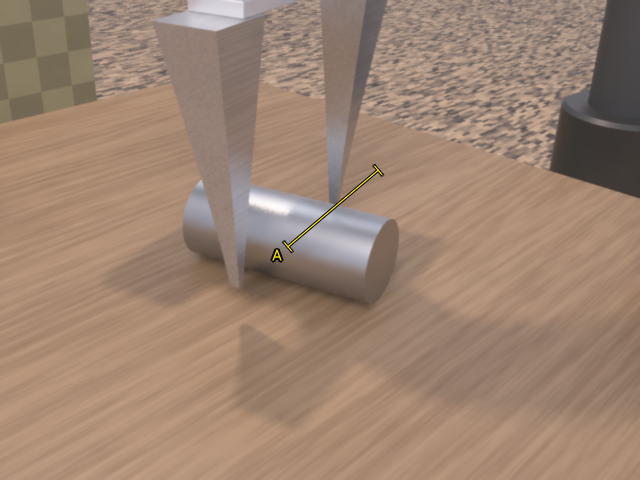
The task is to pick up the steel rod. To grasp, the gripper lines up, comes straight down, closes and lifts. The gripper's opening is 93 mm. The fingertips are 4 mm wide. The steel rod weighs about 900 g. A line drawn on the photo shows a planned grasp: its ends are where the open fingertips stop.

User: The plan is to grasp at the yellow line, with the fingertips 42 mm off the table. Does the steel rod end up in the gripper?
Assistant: No.
